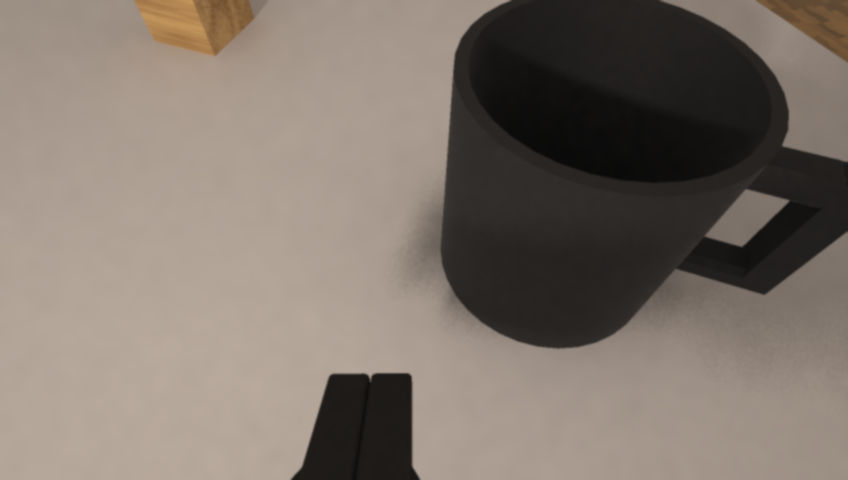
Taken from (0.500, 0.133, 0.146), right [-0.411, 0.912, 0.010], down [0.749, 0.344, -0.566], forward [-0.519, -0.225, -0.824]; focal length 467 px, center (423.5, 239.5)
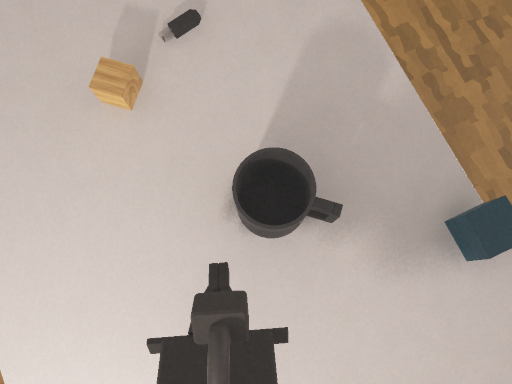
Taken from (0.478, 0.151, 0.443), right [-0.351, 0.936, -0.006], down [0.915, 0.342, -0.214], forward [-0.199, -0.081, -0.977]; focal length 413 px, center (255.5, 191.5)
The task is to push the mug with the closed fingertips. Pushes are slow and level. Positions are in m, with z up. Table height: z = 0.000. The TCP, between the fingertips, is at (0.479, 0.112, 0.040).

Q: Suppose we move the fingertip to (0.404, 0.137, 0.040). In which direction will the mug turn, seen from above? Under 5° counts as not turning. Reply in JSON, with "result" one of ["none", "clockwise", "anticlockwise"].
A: {"result": "none"}

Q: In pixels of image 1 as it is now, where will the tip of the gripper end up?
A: (568, 202)

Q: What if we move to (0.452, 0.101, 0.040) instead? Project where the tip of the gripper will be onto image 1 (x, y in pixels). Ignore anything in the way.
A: (386, 290)

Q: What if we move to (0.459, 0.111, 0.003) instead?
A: (410, 376)

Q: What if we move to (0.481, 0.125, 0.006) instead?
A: (424, 466)

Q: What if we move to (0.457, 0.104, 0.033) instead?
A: (387, 324)

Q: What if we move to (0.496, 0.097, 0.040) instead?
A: (272, 455)
